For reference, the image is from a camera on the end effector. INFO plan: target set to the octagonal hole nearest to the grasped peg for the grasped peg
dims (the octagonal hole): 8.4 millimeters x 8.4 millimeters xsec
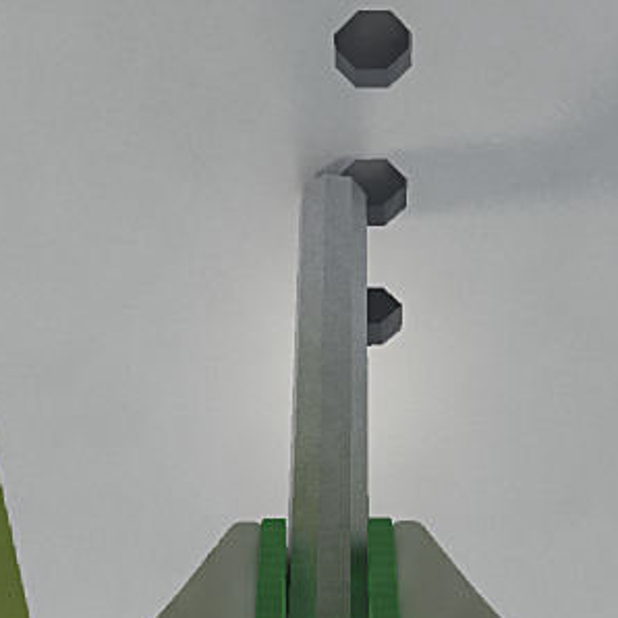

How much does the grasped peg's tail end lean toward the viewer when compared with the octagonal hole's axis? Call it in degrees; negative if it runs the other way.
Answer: -12.2
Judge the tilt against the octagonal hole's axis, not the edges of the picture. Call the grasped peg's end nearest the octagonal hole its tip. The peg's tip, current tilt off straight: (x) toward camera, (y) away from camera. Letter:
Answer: x
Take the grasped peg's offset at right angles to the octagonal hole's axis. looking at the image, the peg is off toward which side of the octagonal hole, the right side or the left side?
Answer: the left side
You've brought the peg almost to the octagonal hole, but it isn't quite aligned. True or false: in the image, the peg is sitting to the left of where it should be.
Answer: True
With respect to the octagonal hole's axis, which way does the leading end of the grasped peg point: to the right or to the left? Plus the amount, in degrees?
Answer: right, 0.9 degrees
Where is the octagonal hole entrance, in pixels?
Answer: (370, 193)
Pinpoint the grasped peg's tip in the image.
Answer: (332, 197)
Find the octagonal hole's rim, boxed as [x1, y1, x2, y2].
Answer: [334, 159, 407, 226]
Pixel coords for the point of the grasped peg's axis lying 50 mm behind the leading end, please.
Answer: (327, 546)
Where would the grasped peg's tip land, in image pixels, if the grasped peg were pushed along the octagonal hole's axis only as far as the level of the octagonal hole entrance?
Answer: (332, 193)
